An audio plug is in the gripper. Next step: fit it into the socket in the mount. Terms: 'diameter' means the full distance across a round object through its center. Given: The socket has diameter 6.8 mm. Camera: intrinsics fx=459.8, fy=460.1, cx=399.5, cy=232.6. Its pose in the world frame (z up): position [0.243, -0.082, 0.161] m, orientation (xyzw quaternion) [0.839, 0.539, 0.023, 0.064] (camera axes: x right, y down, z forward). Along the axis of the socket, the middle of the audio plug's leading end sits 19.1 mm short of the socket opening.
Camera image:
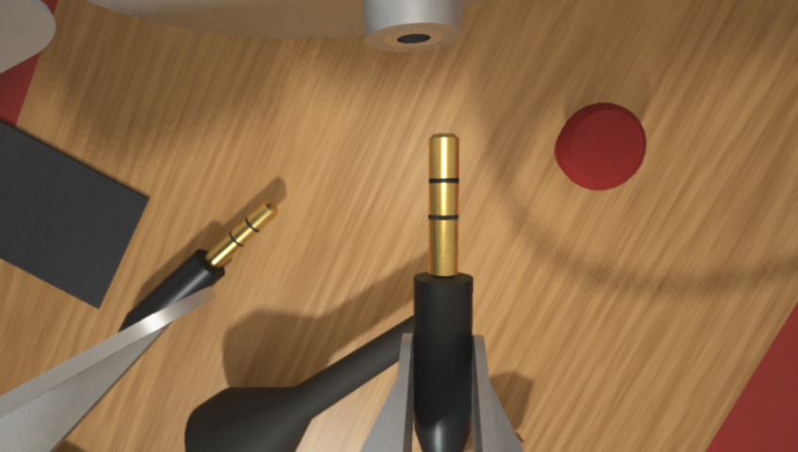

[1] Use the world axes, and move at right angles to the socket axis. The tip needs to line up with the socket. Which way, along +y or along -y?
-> -y
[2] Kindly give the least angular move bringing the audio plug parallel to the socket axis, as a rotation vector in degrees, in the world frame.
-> [0, 1, 3]
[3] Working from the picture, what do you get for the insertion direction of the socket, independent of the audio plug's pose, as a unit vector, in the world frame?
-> [-0.93, 0.36, 0.00]
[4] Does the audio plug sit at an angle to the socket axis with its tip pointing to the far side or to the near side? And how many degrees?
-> Far side, 1 degree
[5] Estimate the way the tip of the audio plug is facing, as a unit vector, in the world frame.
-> [-0.91, 0.41, -0.01]
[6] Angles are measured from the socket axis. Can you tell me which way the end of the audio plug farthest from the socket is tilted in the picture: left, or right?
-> Left
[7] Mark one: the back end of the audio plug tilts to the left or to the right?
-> left
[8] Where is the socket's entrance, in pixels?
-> (413, 38)
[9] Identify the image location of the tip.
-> (444, 134)
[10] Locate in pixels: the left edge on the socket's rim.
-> (396, 40)
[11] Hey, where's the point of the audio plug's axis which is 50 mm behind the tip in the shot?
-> (442, 366)
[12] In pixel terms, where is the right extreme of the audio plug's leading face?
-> (454, 134)
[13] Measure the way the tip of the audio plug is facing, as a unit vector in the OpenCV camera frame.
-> [-0.01, -0.99, -0.12]
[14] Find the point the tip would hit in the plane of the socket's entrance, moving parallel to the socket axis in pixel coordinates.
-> (439, 37)
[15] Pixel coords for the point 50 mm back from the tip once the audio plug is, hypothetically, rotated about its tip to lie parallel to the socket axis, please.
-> (454, 365)
